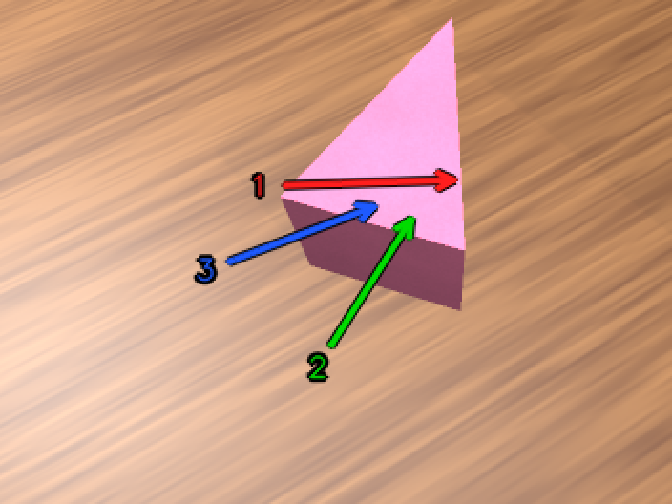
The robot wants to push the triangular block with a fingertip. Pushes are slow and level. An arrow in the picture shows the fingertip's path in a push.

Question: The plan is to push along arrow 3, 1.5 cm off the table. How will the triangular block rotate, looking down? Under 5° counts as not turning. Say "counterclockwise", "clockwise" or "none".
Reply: none
